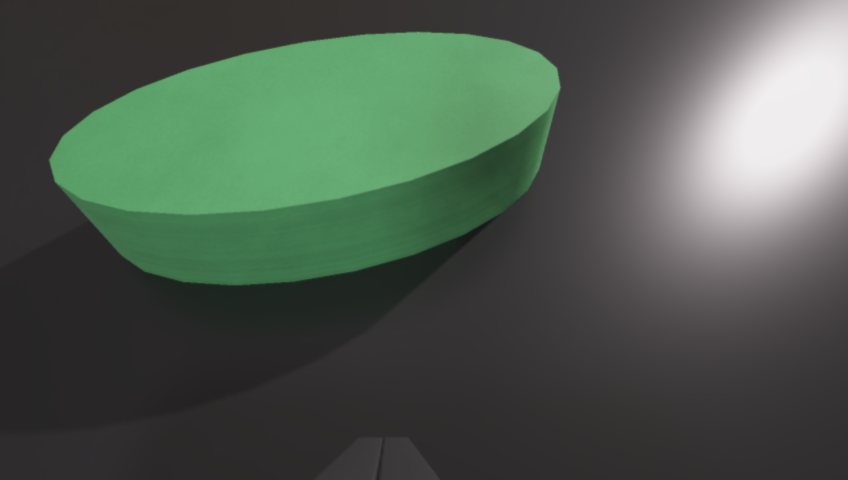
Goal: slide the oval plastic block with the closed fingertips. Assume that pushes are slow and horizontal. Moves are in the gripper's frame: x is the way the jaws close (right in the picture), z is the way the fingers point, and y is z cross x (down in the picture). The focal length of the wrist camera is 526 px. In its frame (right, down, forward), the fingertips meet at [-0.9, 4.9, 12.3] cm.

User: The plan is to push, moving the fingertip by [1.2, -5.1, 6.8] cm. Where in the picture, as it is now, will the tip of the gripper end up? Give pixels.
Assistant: [431, 173]

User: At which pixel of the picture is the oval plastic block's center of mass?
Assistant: [329, 154]

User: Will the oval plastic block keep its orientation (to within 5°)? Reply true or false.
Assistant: false

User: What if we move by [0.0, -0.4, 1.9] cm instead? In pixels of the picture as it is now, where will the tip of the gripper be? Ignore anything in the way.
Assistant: [388, 386]

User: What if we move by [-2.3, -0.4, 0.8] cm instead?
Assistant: [293, 414]
